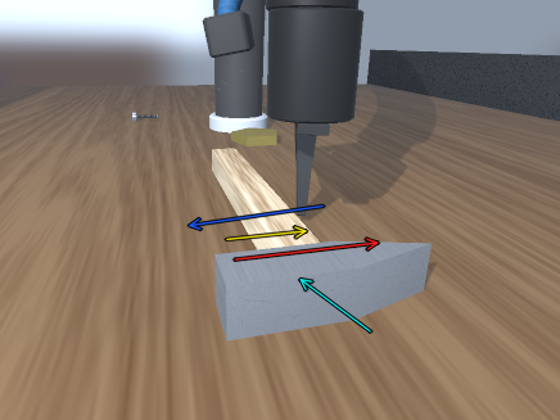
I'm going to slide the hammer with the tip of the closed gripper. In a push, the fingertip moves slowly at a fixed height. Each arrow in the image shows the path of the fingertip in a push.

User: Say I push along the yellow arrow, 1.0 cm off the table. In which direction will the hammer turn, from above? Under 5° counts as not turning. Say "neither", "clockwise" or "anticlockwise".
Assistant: clockwise
